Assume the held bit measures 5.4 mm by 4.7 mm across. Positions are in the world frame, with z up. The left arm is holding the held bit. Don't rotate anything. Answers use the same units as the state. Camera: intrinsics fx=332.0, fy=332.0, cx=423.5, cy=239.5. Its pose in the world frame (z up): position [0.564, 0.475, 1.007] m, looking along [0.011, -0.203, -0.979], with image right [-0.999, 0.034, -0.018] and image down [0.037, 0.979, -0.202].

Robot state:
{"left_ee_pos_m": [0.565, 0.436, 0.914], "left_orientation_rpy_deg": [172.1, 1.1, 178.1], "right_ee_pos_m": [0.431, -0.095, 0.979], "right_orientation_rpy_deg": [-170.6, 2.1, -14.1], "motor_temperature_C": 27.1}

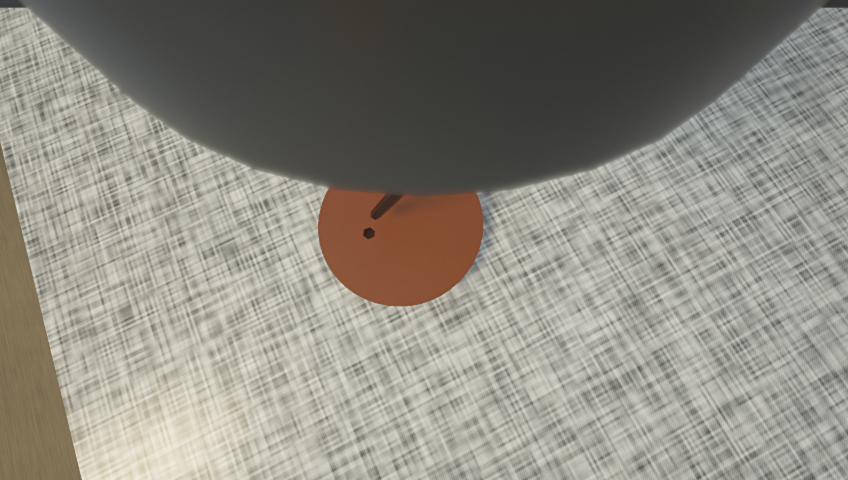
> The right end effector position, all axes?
[0.431, -0.095, 0.979]
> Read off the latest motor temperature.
27.1 C
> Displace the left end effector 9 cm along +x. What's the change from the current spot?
[0.090, 0.000, 0.000]
